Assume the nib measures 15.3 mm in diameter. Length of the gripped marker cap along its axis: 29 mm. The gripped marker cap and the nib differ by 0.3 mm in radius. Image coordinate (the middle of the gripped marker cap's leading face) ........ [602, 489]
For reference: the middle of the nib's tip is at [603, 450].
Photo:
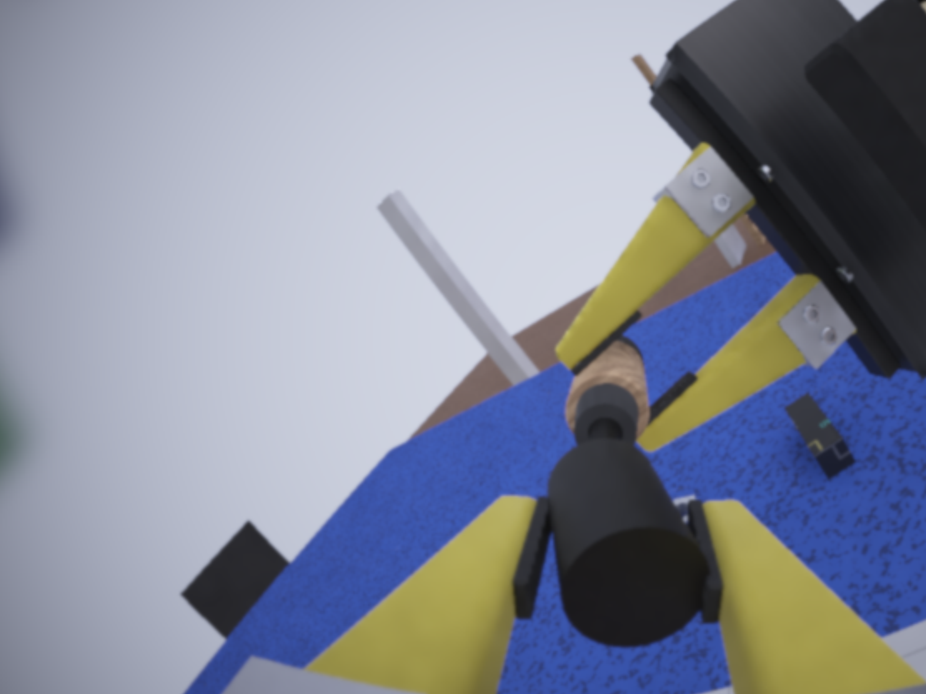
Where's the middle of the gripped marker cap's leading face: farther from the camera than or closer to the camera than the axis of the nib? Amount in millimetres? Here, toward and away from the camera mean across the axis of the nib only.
2 mm closer

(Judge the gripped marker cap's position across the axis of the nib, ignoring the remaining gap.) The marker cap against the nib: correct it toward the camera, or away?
away

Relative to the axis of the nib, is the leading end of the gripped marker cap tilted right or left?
left
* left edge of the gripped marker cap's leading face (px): [547, 487]
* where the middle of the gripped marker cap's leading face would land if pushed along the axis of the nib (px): [606, 441]

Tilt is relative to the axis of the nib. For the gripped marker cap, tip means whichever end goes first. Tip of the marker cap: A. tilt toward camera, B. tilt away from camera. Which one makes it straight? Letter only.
A

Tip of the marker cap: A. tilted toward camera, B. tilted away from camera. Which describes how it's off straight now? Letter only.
B
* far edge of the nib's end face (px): [602, 460]
